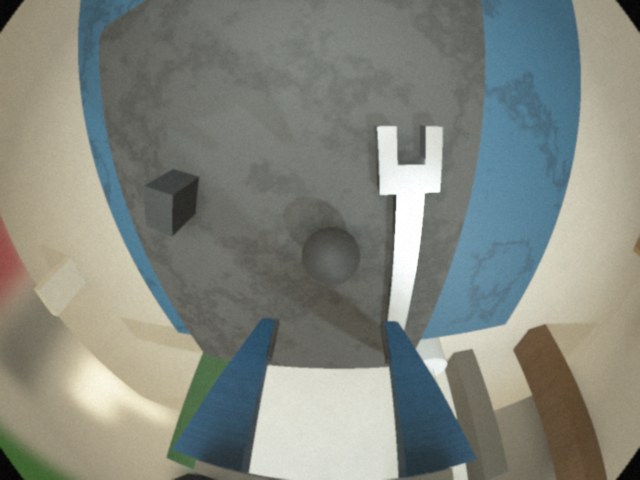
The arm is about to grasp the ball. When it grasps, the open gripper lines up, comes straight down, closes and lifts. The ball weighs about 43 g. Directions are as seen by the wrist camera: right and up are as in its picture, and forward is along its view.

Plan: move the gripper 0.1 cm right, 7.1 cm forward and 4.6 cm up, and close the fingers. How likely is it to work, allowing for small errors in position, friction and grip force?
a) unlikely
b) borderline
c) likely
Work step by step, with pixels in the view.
Open fingertips: [294, 235] and [360, 236]
Their height above the table: 3.1 cm
Way in: clear.
The fingers overlap it by 0.9 cm from their tips.
They only catch its edge, so the first finger pushes it aside.
Answer: a
